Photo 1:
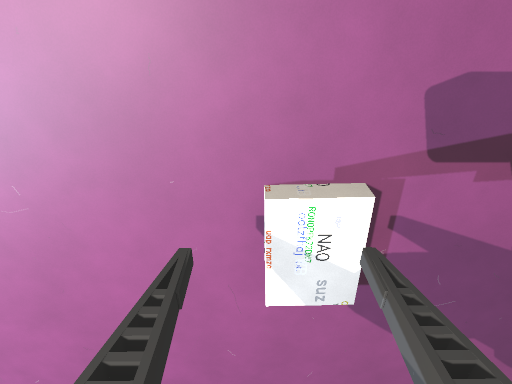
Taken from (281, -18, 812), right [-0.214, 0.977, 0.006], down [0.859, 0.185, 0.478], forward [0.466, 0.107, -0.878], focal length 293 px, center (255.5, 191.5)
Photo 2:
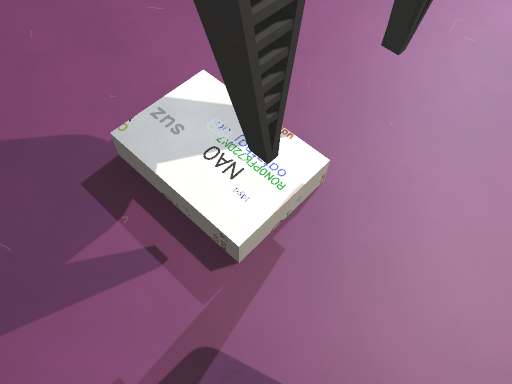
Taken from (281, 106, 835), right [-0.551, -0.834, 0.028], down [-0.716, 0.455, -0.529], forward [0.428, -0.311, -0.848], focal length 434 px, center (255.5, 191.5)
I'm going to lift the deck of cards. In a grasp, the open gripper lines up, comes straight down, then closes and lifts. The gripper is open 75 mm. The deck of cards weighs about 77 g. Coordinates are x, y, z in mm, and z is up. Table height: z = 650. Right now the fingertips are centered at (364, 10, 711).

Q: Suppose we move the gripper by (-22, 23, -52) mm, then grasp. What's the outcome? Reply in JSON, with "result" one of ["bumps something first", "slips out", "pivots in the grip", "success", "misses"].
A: {"result": "misses"}

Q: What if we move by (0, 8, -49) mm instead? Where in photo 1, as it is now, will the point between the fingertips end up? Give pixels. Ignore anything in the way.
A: (284, 202)
